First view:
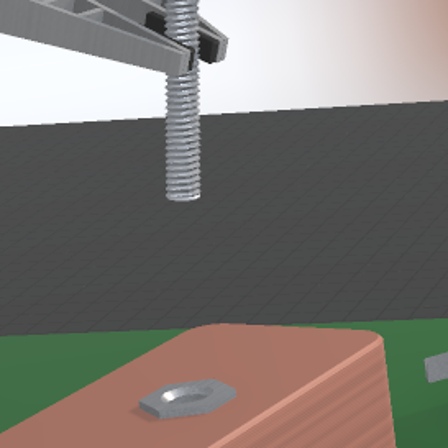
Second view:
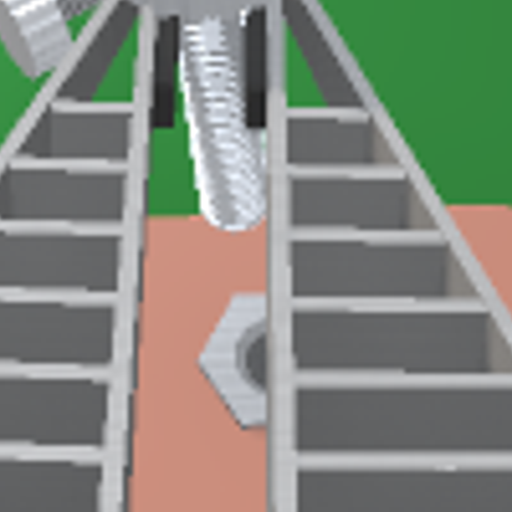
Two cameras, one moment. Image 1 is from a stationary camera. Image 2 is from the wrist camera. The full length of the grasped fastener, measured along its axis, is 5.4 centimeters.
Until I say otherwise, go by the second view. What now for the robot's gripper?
Swing the grasped fastener's rear end 5° to the right and 5° nearer to the camera, pivoting on its tip. Move the grasped fastener 7.1 mm to the right. Then push it straight in.
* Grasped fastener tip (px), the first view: (183, 197)
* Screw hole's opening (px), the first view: (187, 394)
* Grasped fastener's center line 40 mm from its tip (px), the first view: (182, 22)
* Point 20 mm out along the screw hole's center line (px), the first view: (175, 310)
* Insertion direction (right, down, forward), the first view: [0.10, 0.98, 0.18]
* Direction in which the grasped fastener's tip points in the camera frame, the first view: [-0.02, 0.99, 0.15]
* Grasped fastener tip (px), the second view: (235, 204)
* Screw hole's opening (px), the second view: (279, 356)
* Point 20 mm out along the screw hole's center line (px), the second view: (286, 297)
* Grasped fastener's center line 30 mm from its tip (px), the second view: (216, 47)
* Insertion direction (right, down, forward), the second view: [-0.01, 0.59, 0.81]
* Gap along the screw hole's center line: 44.4 mm
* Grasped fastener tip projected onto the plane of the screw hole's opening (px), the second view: (226, 351)
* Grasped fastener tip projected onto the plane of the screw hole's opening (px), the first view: (208, 384)
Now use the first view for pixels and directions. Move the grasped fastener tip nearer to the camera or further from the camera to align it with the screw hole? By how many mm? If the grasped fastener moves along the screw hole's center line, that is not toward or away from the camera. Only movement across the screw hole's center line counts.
Nearer, 5.0 mm
